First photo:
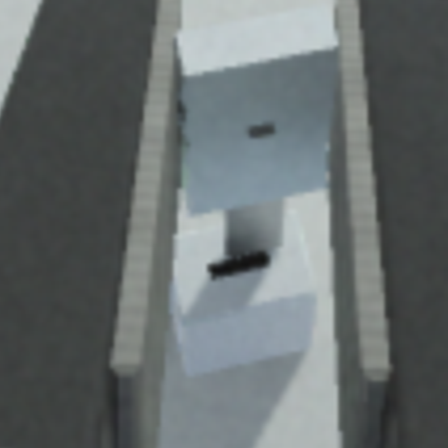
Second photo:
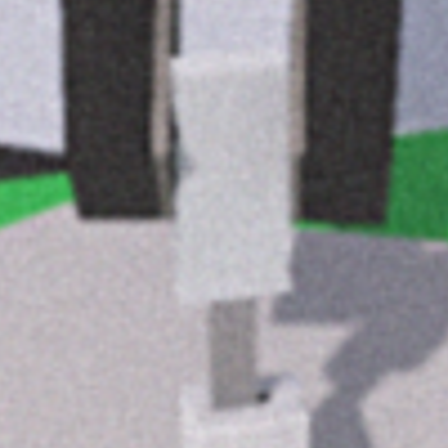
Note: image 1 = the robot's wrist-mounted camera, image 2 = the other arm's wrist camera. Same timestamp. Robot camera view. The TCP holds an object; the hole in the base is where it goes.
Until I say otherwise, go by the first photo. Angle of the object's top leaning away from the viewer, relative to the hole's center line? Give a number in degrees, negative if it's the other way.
+1
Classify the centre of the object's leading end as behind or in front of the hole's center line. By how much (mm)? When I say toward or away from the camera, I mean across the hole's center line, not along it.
Behind, 1.3 mm
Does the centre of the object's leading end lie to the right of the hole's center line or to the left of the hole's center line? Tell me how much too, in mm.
Right, 1.1 mm
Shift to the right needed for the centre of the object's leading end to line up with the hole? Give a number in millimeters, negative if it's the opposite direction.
-1.1
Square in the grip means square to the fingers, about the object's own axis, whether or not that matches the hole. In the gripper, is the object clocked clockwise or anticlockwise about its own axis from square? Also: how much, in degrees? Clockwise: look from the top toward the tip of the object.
Anticlockwise, 13 degrees
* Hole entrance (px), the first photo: (239, 265)
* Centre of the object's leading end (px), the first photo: (252, 247)
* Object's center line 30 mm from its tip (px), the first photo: (256, 82)
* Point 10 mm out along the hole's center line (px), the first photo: (238, 220)
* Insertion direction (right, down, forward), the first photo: [-0.01, 0.51, 0.86]
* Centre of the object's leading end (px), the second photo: (234, 405)
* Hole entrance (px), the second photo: (245, 400)
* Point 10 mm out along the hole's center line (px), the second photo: (245, 313)
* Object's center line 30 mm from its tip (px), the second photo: (230, 126)
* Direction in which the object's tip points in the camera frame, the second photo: [-0.02, 0.68, 0.73]
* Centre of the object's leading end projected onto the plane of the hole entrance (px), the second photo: (234, 409)
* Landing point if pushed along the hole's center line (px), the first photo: (252, 249)
